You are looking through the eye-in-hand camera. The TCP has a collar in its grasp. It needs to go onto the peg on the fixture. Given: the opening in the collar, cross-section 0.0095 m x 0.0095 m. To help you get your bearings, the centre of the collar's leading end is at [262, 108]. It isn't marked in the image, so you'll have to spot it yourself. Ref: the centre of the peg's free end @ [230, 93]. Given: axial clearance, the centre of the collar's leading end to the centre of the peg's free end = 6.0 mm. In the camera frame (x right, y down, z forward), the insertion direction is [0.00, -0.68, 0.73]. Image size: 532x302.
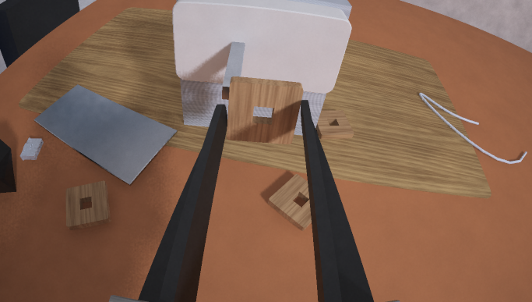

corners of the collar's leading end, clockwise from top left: [230, 75], [302, 82], [290, 137], [227, 132]
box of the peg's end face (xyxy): [221, 86, 238, 100]
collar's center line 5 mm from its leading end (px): [263, 114]
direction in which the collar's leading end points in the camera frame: [-0.04, -0.59, 0.81]
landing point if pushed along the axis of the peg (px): [263, 101]
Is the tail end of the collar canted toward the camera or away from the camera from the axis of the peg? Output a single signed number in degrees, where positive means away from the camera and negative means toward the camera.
-7
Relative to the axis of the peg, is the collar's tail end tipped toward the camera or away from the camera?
toward
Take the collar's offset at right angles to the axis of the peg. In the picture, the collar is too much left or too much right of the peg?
Too much right
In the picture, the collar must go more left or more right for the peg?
More left
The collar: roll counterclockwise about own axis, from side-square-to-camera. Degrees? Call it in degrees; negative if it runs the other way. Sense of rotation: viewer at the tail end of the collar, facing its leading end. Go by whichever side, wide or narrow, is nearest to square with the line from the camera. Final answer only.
-8
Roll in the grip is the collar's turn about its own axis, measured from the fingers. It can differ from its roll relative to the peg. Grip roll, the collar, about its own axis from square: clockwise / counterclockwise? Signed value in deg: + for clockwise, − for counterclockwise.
11
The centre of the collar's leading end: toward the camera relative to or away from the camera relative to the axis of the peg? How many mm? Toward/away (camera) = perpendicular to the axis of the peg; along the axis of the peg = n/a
away, 2.8 mm
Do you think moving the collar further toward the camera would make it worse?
No
